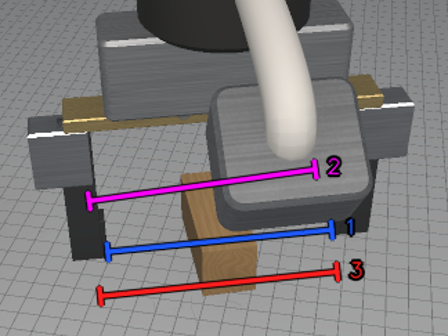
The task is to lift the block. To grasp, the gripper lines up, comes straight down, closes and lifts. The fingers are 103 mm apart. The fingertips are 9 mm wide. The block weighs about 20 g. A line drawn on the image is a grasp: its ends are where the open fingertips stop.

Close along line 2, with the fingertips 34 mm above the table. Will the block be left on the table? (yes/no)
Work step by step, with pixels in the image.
Open fingertips: (89, 201) and (315, 169)
Way in: clear.
Between the pads: nothing. They close 9 mm short of it.
Answer: yes
